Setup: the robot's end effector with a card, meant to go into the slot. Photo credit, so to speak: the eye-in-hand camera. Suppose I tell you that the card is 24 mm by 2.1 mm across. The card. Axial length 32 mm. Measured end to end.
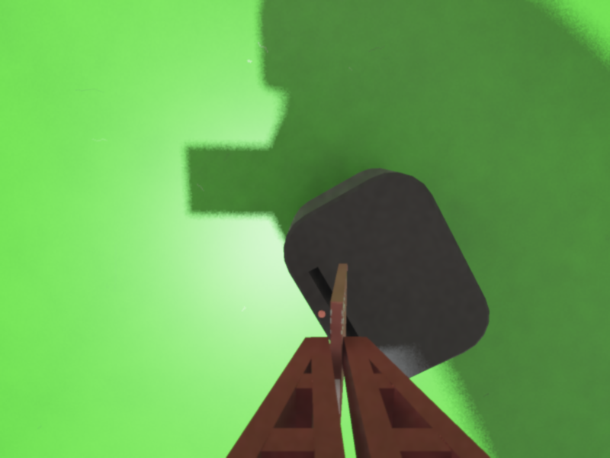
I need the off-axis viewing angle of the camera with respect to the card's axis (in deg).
19
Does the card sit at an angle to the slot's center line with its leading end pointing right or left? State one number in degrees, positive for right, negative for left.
5
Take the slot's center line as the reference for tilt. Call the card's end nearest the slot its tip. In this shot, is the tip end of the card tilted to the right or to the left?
It's tilted to the right.
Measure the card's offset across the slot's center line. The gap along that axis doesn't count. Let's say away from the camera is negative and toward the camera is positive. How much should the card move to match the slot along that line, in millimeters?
-2.2 mm
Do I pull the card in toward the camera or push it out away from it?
Push it out away from the camera, 2.2 mm.
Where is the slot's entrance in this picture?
(335, 306)
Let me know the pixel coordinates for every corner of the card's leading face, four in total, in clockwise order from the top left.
(338, 263), (347, 263), (345, 354), (337, 353)
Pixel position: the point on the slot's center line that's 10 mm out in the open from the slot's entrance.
(336, 322)
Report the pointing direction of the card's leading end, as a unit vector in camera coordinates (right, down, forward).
[0.14, -0.11, 0.98]
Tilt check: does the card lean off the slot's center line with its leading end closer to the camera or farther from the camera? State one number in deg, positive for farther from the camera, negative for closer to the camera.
6
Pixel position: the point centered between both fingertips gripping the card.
(335, 351)
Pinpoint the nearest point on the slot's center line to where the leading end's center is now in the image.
(336, 317)
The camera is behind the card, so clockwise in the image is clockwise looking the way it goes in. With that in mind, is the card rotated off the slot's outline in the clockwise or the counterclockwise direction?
It's rotated off in the clockwise direction.
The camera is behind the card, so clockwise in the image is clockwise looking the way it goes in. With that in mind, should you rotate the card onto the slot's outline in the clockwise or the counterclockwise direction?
Rotate it in the counterclockwise direction.
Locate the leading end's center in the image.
(342, 309)
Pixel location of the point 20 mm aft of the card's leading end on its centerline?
(338, 341)
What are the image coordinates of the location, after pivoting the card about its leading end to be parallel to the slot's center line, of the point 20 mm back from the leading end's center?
(347, 349)
